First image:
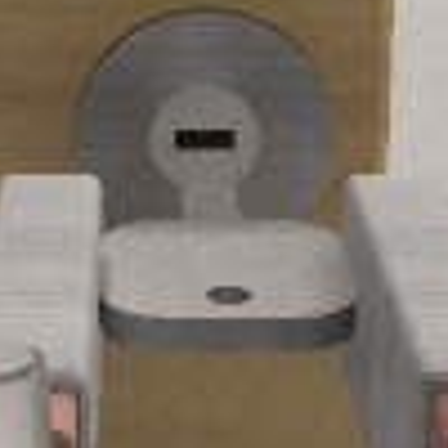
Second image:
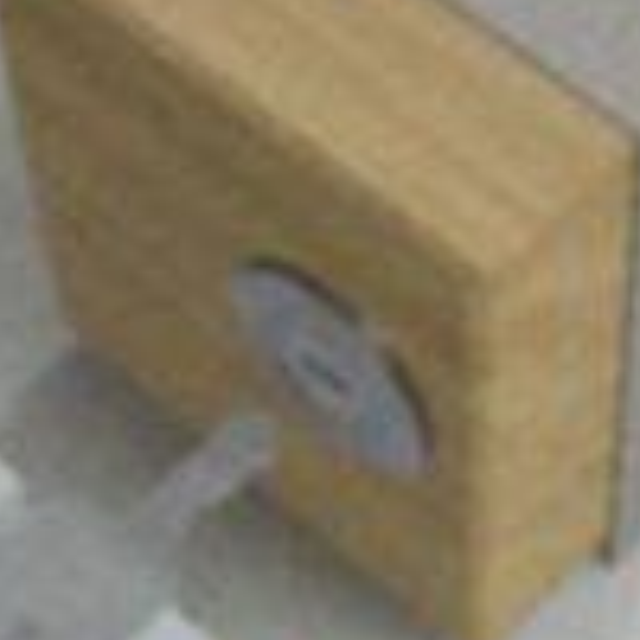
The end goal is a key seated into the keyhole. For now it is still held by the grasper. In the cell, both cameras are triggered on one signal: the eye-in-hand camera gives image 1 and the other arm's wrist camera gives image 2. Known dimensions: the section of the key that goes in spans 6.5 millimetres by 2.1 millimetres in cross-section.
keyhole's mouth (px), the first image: (204, 139)
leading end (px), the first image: (207, 163)
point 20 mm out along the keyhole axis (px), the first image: (213, 201)
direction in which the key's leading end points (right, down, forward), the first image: [0.00, -0.23, 0.97]
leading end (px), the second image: (274, 420)
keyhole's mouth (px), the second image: (324, 374)
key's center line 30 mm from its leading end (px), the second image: (82, 595)
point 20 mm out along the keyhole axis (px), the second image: (200, 488)
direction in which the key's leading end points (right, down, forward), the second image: [0.68, -0.65, 0.33]
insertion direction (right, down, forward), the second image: [0.68, -0.65, 0.33]
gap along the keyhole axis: 8.2 mm
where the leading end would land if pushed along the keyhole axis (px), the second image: (324, 374)
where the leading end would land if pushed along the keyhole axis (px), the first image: (204, 139)
